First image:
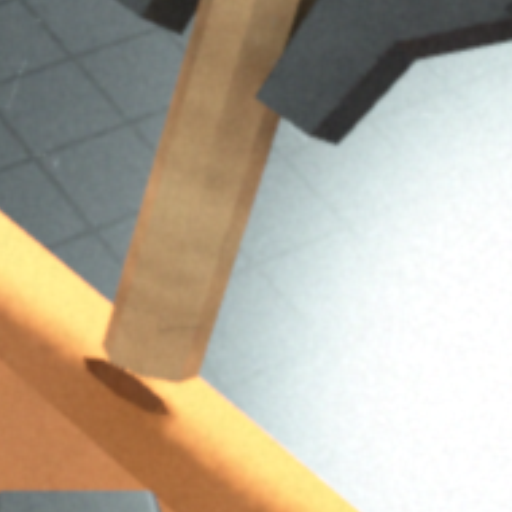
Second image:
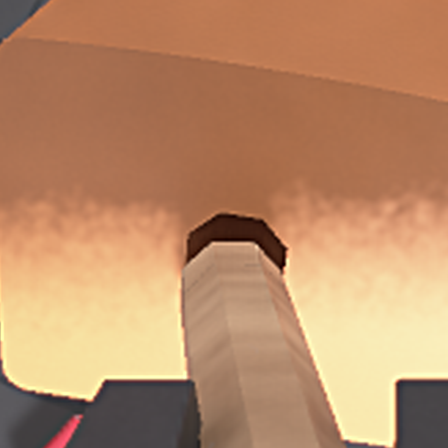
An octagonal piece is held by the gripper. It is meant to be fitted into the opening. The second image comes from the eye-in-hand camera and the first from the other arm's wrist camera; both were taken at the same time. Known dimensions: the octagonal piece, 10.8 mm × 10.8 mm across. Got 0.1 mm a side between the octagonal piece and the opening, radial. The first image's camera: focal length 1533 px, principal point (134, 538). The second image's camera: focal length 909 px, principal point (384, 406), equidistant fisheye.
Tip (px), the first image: (149, 361)
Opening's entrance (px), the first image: (126, 385)
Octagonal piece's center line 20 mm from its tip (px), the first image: (200, 193)
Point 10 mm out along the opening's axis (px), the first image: (174, 312)
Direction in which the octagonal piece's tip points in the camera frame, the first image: [-0.27, 0.86, 0.43]
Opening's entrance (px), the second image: (235, 258)
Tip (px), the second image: (230, 289)
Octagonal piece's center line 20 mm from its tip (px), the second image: (250, 376)
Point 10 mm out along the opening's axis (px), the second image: (222, 310)
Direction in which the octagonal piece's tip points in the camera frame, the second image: [-0.24, -0.50, 0.83]
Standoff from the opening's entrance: 3.4 mm
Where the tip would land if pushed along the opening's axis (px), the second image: (234, 272)
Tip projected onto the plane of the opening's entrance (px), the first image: (133, 385)
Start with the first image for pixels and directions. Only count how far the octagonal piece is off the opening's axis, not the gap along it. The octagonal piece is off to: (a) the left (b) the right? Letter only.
b
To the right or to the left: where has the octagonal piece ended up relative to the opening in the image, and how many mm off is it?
To the right, 0.7 mm
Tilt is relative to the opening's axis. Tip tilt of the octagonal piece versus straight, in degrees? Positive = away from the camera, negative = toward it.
+6°
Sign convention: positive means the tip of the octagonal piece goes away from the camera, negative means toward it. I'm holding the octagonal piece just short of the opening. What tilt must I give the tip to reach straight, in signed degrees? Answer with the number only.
-6
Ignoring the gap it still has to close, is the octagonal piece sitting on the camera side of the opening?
No
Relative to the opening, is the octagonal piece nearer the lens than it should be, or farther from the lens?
Farther
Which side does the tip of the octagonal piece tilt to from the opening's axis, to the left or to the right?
Right
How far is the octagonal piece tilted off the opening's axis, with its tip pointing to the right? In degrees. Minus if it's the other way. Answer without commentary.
16
